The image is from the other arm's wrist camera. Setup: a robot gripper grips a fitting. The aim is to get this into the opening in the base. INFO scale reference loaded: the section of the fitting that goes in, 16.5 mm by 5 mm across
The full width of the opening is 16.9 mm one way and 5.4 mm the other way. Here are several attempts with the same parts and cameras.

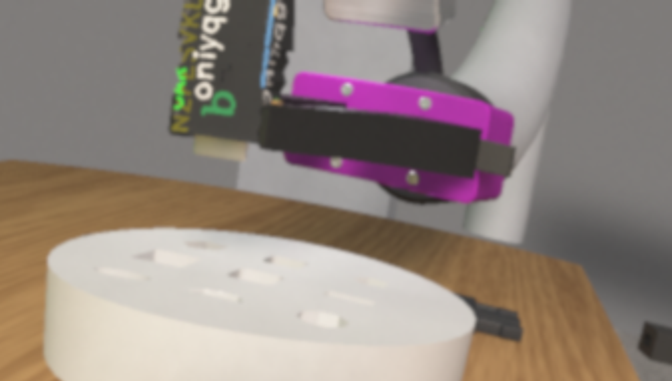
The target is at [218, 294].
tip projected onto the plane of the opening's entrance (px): [206, 291]

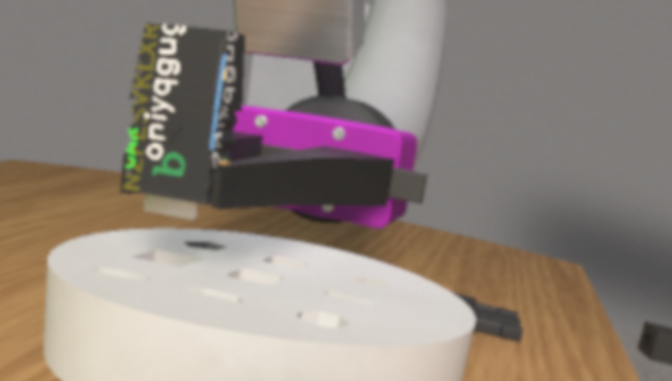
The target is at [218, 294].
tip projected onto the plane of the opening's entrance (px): [165, 282]

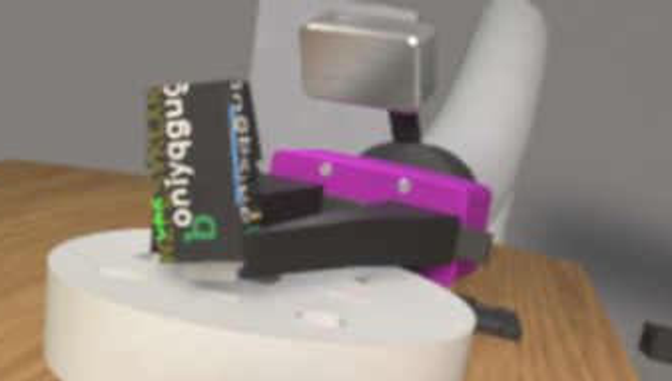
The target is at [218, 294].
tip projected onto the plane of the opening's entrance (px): [210, 298]

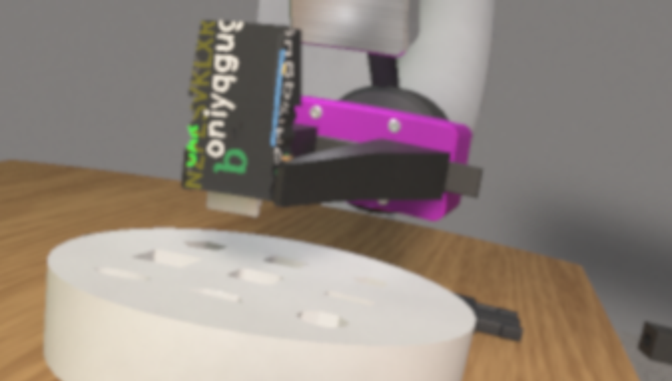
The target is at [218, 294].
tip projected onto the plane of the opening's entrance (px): [224, 289]

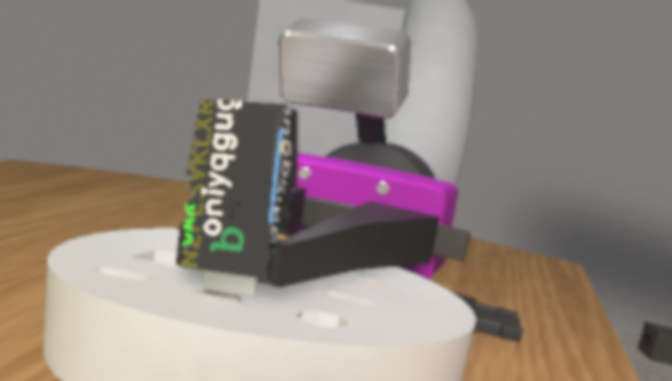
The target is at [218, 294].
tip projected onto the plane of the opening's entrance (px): [229, 296]

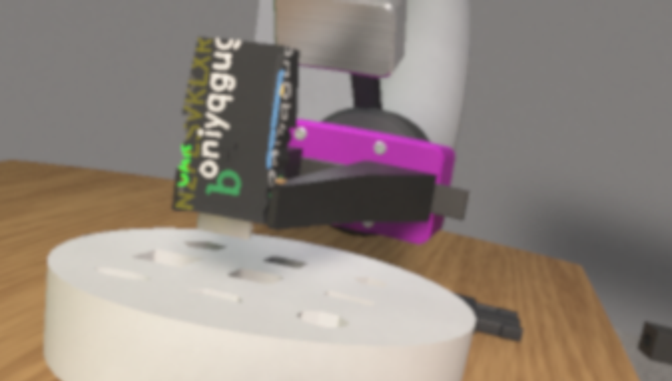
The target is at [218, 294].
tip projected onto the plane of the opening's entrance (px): [218, 294]
